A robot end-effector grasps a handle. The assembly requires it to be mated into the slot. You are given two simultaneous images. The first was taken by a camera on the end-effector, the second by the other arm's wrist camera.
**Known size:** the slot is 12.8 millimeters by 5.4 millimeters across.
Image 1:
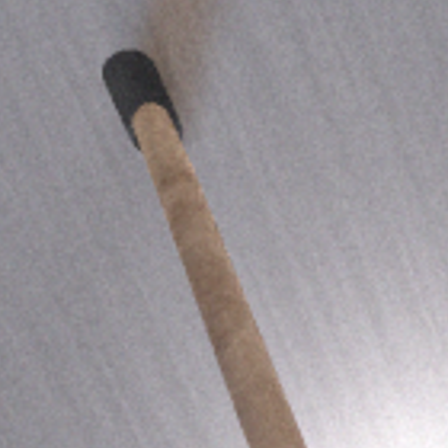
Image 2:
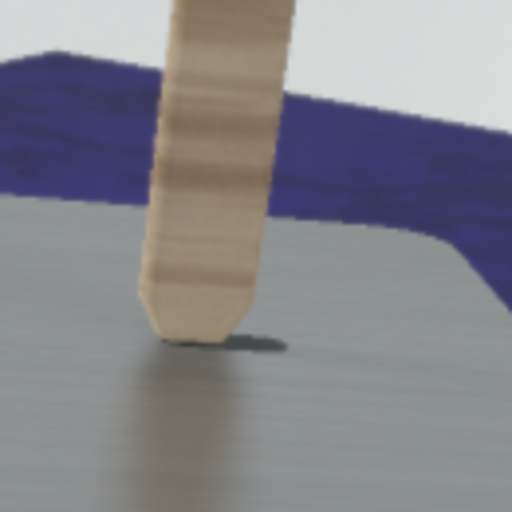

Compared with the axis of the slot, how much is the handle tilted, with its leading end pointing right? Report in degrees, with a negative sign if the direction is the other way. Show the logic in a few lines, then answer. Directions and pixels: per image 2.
Leading end at (191, 336)
20 mm back along its center line: (216, 138)
If it were straight, that would be at (213, 128)
The difference has a component of 4.1 px right
At about 10.97 px/mm, that's 4.1 / 10.97 = 0.4 mm
Its rear end leans asin(0.4 / 20) = 1° that way, so its leading end points left
Answer: -1
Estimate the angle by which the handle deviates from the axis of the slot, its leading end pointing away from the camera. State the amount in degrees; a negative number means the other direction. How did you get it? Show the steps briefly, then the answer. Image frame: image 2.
If it were straight, the handle would be seen about 74° from end-on
It's seen about 64° from end-on
Its rear end leans 74 - 64 = 10° toward the camera, so its leading end points away from the camera
Answer: 10
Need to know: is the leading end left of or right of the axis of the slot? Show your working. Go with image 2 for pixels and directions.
Leading end at (191, 336), slot at (224, 341)
Gap along the axis ≈ 0.3 mm
Pushed straight in, it lands at (191, 339)
Its miss has a component of 33.4 px left
Scale that way ≈ 10.52 px/mm
Offset = 33.4 / 10.52 = 3.2 mm
Answer: Left
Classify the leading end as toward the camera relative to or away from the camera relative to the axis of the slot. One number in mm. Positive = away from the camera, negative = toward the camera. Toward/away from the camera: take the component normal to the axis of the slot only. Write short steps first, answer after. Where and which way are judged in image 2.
Image 2: leading end at (191, 336), slot at (224, 341)
Image 1: leading end at (156, 130), slot at (142, 103)
Let g be the gap along the axis, d the offset away from image 2's camera, and s the offset to the right in image 2
s ≈ -3.2 mm
In image 2 it looks 0.1 mm out along the axis: 0.96 g + 0.27 d = 0.1
In image 1 it looks 1.3 mm across the axis (right is positive): -0.98 d - 0.19 s = 1.3
Solving: g = 0.3 mm, d = -0.7 mm
Answer: -0.7
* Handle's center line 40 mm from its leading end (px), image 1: (251, 378)
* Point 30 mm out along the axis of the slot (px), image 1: (150, 294)
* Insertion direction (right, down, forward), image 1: [-0.02, -0.46, 0.89]
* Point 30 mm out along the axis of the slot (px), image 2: (260, 26)
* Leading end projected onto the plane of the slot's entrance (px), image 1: (156, 128)
